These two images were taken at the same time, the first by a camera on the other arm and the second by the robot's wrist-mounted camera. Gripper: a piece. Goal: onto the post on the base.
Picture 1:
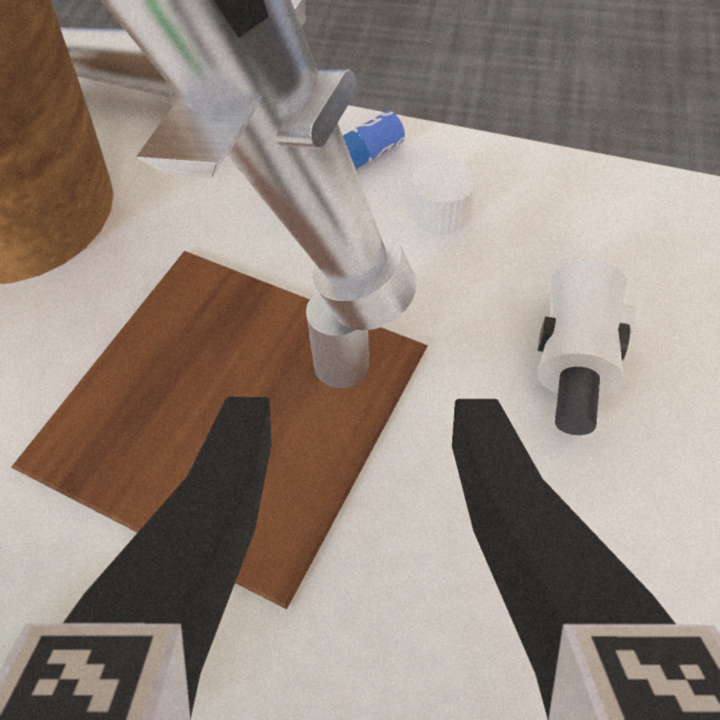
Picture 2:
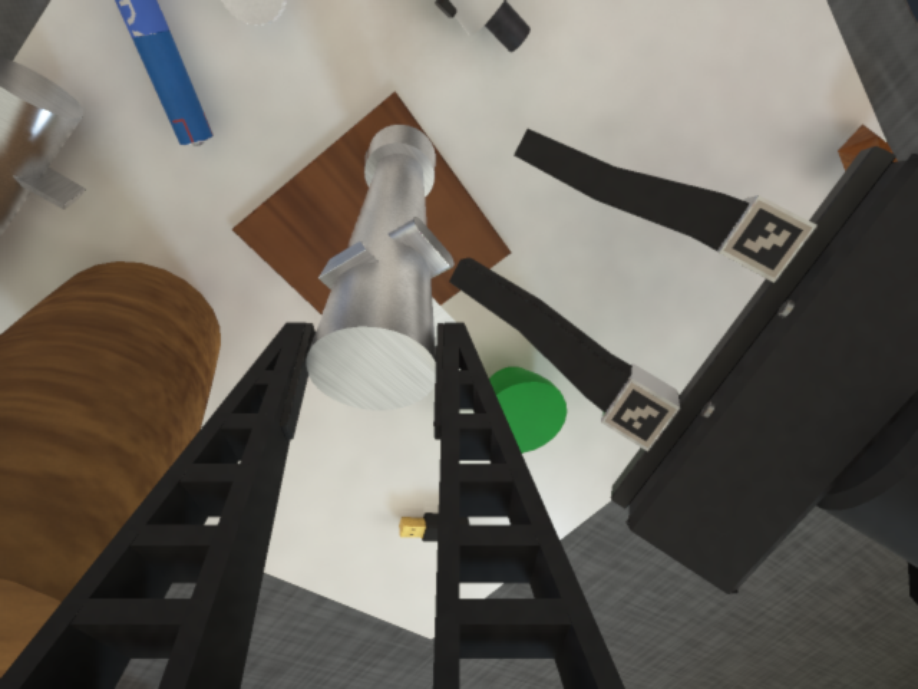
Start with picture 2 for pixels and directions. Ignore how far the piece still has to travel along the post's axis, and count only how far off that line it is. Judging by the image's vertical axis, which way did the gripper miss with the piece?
Up
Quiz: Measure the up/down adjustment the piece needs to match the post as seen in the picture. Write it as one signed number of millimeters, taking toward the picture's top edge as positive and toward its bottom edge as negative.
-7.5 mm
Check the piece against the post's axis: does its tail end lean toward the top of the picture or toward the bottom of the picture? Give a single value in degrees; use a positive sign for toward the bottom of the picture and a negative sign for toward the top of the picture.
+16
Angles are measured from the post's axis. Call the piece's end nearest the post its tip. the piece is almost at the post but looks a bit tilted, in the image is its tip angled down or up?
its tip is angled up.
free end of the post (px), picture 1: [336, 310]
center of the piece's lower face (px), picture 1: [373, 293]
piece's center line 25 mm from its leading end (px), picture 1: [329, 216]
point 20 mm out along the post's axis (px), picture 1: [331, 251]
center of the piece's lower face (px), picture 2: [402, 156]
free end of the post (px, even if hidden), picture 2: [390, 178]
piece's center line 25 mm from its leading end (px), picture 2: [395, 204]
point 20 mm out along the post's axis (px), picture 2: [395, 196]
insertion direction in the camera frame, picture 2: [-0.19, -0.51, 0.84]
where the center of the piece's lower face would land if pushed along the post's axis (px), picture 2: [400, 152]
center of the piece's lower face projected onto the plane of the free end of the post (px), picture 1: [374, 308]
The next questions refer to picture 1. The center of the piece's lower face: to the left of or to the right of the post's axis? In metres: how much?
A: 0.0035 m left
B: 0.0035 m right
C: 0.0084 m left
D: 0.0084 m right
D
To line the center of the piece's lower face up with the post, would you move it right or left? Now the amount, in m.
0.0084 m left
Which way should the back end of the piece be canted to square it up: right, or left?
It should be canted right.
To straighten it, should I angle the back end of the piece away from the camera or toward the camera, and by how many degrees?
Toward the camera, 2 degrees
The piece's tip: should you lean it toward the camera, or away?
away
